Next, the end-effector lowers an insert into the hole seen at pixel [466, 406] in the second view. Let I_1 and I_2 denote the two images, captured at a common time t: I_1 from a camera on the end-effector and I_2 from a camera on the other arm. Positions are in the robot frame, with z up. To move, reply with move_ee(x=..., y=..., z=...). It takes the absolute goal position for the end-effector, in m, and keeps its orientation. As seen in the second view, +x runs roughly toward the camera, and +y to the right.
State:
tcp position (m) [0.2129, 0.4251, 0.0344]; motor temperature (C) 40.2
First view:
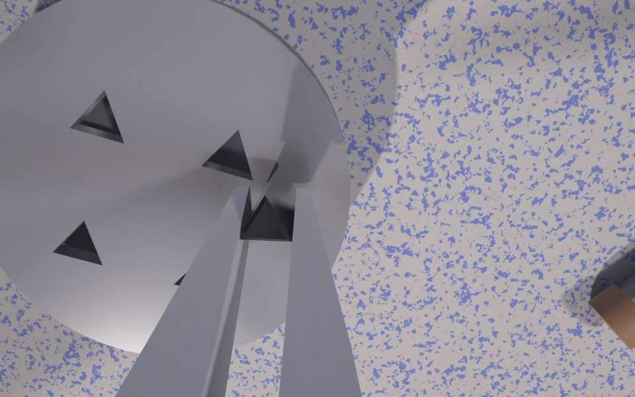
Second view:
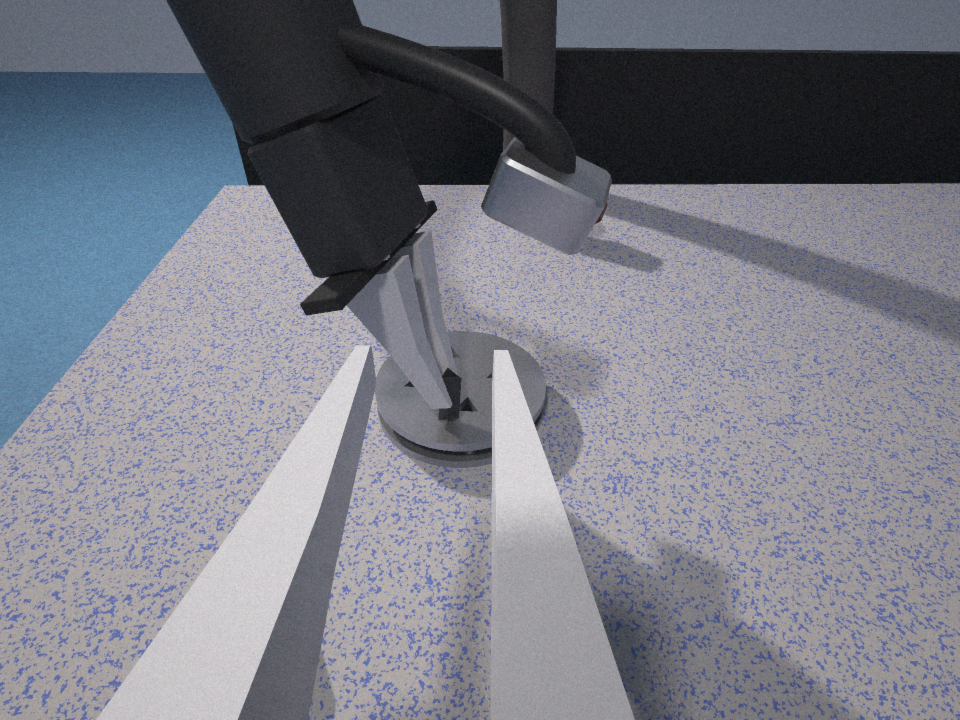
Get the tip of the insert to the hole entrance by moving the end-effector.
move_ee(x=0.2012, y=0.4347, z=0.0323)
